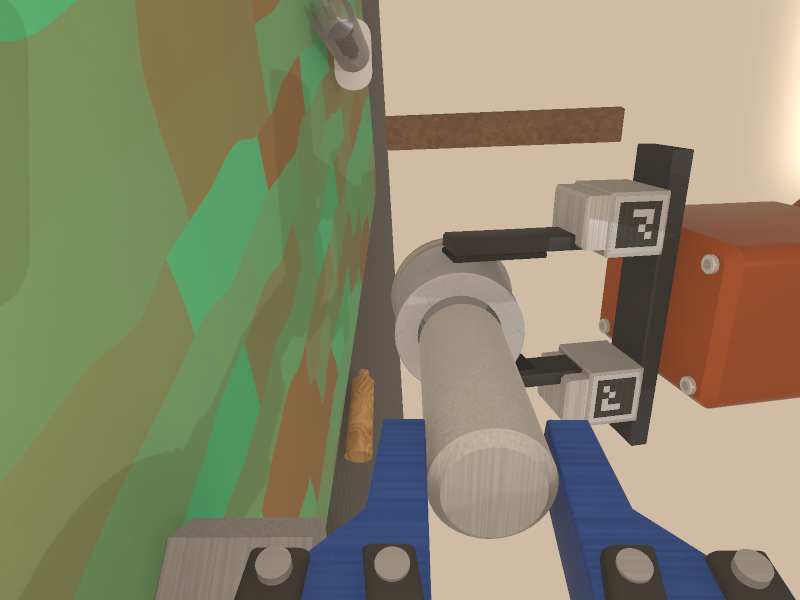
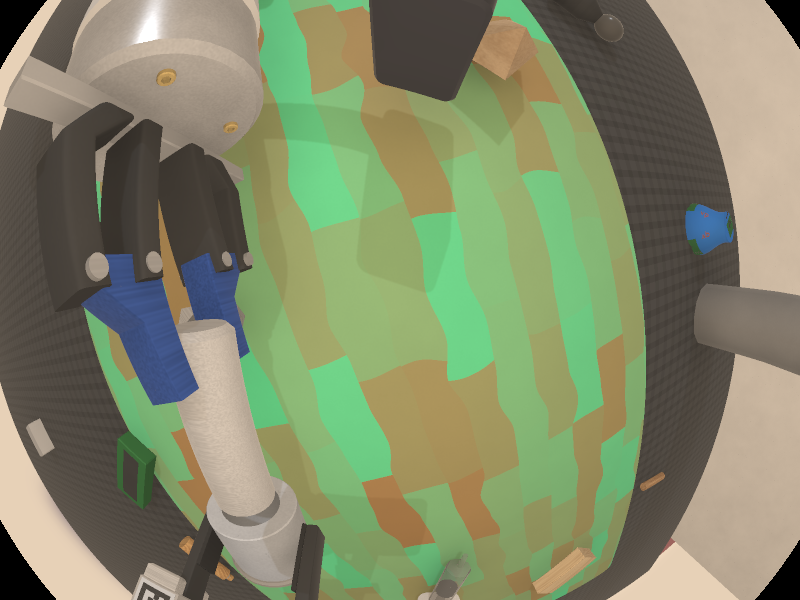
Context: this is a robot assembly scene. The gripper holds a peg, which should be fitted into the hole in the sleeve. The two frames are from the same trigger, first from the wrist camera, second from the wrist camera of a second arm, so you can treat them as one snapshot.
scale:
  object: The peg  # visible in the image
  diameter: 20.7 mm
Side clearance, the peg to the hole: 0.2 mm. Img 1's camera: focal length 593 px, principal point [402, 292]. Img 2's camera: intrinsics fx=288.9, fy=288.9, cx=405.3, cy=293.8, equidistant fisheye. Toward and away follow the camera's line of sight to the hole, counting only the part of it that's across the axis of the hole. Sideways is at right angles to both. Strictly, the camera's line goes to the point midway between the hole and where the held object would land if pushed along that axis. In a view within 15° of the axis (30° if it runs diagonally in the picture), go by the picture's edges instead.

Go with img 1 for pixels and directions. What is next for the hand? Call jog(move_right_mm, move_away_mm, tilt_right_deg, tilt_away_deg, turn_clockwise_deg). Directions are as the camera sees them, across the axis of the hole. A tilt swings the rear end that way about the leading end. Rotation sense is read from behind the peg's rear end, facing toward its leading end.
jog(0.0, -0.2, 0, 0, 0)
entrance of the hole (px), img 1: [459, 335]
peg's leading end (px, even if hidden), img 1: [461, 340]
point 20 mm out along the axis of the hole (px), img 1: [467, 371]
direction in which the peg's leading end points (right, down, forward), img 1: [0.01, -0.33, 0.94]
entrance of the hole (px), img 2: [250, 503]
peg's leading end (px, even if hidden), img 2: [247, 498]
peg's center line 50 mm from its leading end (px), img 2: [201, 356]
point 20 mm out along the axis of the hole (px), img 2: [231, 458]
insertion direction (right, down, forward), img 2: [0.03, 0.99, 0.13]
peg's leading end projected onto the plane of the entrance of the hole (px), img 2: [249, 503]
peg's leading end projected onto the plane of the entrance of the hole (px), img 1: [460, 336]
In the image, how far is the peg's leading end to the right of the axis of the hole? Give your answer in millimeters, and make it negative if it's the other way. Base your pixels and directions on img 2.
-0.2
